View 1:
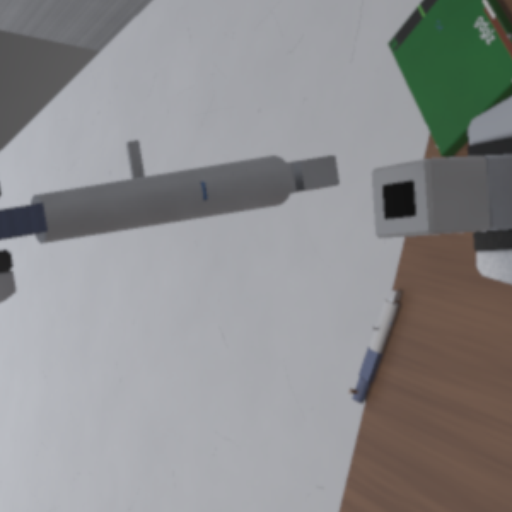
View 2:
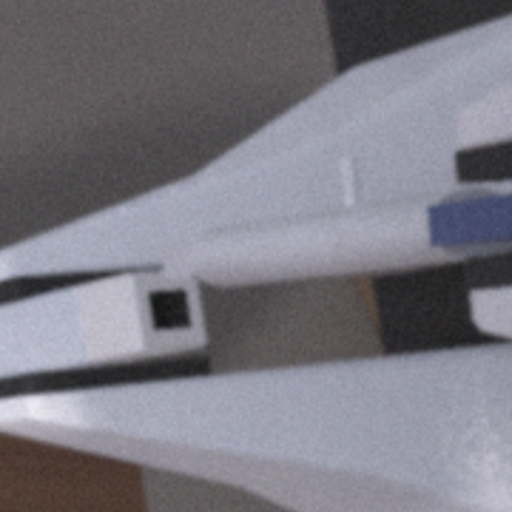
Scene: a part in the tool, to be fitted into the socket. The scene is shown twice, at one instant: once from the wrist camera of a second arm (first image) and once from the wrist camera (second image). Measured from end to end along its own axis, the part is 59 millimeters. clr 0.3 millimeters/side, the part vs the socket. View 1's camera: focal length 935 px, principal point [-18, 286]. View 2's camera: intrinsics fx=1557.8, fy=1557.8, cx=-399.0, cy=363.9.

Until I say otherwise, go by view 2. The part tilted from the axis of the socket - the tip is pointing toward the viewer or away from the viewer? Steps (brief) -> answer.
If it were straight, the part would be seen about 47° from end-on
It's seen about 38° from end-on
Its tail end leans 47 - 38 = 9° toward the viewer, so its tip points away from the viewer
Answer: Away

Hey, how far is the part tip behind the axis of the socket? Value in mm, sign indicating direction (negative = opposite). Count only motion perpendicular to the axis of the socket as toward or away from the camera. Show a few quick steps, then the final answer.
View 2: tip at [182, 262], socket at [170, 309]
View 1: tip at [328, 171], socket at [398, 200]
Let g be the gap along the axis, d the offset away from view 2's camera, and s the offset downward in view 2
s ≈ -4.0 mm
In view 2 it looks 1.9 mm out along the axis: 0.72 g + 0.7 d + 0.01 s = 1.9
In view 1 it looks 6.7 mm out along the axis: 0.78 g - 0.62 d - 0.1 s = 6.7
Solving: g = 5.7 mm, d = -3.0 mm
Answer: -3.0

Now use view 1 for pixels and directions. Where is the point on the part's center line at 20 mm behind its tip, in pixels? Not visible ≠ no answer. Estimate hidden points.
[145, 201]

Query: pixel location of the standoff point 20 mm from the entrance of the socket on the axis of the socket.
[224, 210]

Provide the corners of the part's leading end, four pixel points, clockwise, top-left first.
[315, 159], [335, 154], [340, 185], [320, 188]

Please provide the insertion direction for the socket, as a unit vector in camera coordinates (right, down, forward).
[0.96, -0.08, 0.26]

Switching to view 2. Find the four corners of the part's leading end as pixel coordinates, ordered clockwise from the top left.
[160, 246], [200, 243], [203, 278], [163, 281]

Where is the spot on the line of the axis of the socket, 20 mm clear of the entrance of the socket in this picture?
[352, 270]

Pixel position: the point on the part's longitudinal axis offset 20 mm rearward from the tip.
[352, 239]

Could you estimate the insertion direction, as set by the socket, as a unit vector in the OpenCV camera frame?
[-0.42, 0.13, 0.90]

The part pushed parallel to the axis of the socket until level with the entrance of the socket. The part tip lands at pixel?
[136, 273]

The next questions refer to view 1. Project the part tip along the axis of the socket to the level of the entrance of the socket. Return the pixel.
[374, 169]

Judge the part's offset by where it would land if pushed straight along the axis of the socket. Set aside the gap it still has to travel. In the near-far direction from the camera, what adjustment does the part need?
Move it nearer the camera.

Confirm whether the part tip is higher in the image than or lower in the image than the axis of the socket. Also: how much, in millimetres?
3.3 mm higher

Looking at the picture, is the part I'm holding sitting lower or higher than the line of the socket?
higher
